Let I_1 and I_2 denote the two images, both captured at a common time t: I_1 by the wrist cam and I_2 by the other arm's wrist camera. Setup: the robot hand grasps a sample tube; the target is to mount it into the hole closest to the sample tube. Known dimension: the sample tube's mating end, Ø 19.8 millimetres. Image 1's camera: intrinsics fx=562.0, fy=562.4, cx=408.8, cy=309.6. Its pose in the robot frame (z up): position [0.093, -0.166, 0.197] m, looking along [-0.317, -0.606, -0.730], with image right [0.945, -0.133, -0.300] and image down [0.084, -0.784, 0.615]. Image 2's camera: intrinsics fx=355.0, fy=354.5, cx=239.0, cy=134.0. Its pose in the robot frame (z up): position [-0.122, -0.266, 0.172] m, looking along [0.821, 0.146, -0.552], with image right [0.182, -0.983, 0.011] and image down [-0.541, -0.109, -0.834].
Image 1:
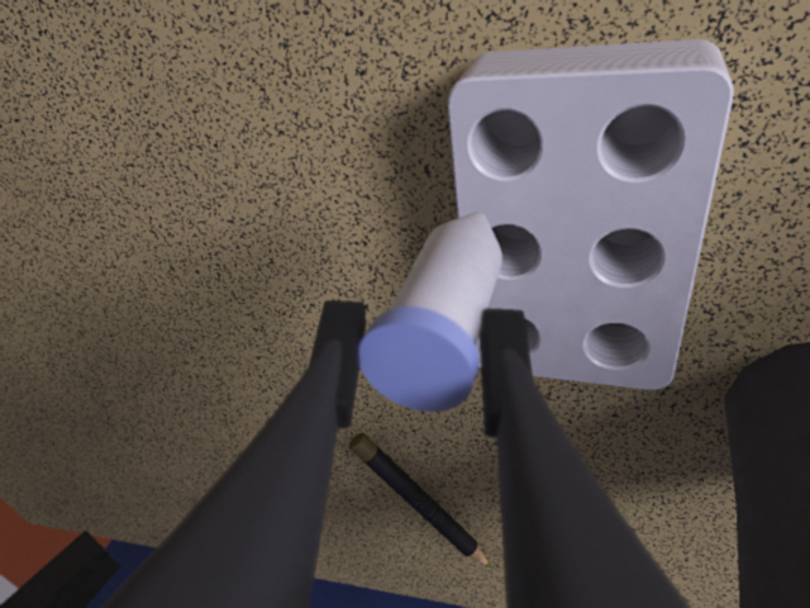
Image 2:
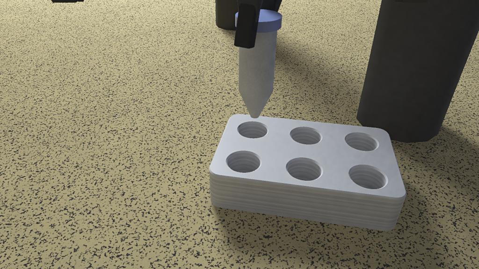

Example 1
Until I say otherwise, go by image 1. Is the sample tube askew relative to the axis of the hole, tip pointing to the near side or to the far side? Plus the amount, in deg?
0 deg
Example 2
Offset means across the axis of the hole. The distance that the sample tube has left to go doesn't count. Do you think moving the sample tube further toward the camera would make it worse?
No
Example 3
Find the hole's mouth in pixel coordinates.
(504, 146)
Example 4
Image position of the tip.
(477, 220)
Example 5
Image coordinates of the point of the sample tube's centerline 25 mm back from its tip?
(456, 271)
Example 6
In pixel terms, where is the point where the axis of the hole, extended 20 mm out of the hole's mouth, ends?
(492, 173)
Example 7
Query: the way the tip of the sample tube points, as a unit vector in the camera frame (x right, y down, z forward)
[0.30, -0.61, 0.73]
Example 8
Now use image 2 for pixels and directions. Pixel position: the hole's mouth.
(243, 161)
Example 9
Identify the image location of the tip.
(254, 116)
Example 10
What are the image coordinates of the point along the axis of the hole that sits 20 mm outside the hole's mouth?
(244, 136)
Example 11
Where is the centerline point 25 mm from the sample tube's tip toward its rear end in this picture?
(256, 77)
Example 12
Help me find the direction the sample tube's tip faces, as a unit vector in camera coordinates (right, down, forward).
[-0.01, 0.83, 0.55]
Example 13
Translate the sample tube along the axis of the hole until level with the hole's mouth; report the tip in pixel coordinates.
(252, 163)
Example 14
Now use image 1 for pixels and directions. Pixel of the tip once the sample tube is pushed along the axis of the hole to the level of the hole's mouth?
(501, 164)
